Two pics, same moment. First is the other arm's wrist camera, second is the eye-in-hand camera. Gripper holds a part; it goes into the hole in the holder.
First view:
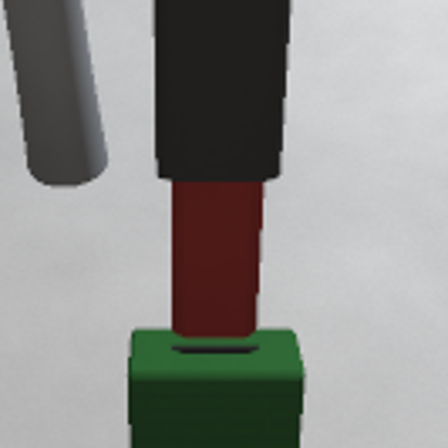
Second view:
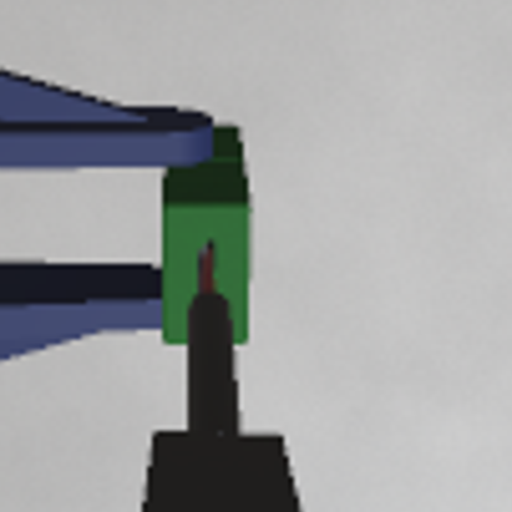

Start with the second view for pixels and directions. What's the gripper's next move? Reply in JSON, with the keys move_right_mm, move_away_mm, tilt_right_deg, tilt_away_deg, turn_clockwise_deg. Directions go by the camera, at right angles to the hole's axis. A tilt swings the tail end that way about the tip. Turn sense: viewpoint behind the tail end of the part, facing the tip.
{"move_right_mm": 0.0, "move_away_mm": 0.1, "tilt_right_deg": 0, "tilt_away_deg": 0, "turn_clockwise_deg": 0}
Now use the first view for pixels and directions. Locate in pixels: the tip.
(214, 335)
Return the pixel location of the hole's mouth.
(215, 349)
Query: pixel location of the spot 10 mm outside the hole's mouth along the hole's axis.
(217, 257)
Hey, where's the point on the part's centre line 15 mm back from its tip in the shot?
(217, 190)
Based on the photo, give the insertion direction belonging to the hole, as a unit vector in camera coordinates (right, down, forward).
[0.00, 0.85, 0.53]
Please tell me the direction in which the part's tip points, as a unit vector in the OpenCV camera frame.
[0.00, 0.84, 0.54]
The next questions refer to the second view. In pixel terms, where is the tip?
(206, 281)
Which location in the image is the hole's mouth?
(205, 277)
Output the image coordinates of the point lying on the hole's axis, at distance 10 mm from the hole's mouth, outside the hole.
(207, 311)
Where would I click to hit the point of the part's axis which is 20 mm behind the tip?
(209, 356)
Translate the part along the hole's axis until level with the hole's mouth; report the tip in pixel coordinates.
(206, 276)
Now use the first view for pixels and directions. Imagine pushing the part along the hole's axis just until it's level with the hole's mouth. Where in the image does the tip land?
(214, 349)
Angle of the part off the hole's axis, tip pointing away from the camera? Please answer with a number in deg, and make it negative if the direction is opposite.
0
